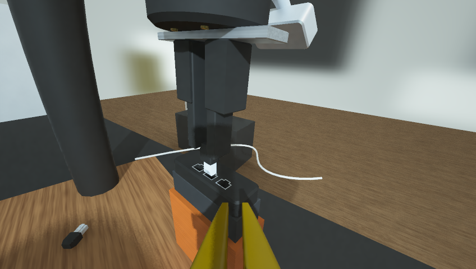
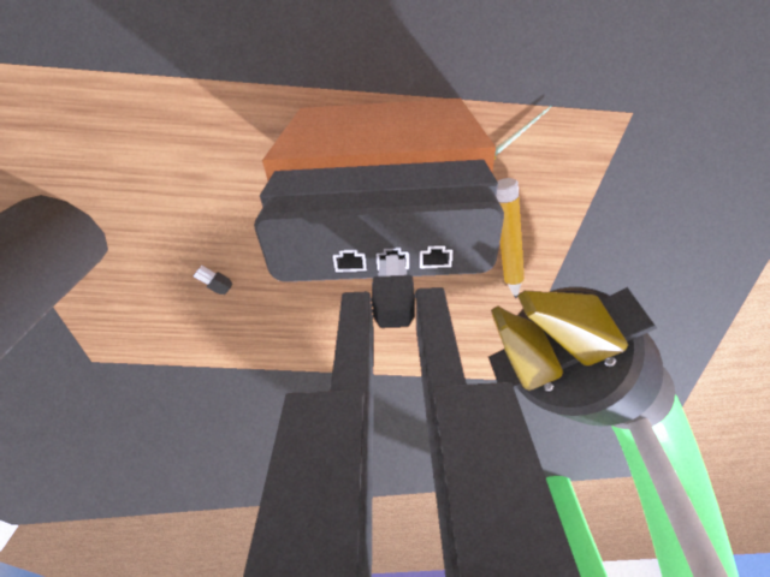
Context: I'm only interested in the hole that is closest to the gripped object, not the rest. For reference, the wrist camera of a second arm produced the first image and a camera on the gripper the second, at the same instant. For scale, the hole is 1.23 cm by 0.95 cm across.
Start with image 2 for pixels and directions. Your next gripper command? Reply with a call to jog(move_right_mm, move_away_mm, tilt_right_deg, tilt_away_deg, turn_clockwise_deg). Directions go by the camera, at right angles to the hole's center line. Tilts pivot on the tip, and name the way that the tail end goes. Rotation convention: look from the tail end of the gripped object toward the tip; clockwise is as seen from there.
jog(0.1, 0.0, 0, 0, 0)
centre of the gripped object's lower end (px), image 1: [210, 172]
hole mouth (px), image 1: [210, 175]
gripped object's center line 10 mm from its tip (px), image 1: [210, 164]
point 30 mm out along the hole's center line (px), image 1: [209, 150]
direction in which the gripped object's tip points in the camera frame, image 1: [-0.04, 0.91, 0.41]
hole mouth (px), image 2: [392, 261]
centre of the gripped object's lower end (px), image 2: [392, 265]
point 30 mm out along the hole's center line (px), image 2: [394, 305]
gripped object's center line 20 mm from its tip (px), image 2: [393, 295]
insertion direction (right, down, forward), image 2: [0.00, -0.64, 0.77]
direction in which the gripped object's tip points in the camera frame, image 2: [0.00, -0.64, 0.77]
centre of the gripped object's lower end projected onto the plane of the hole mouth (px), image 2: [392, 261]
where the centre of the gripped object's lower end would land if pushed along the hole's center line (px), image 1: [210, 175]
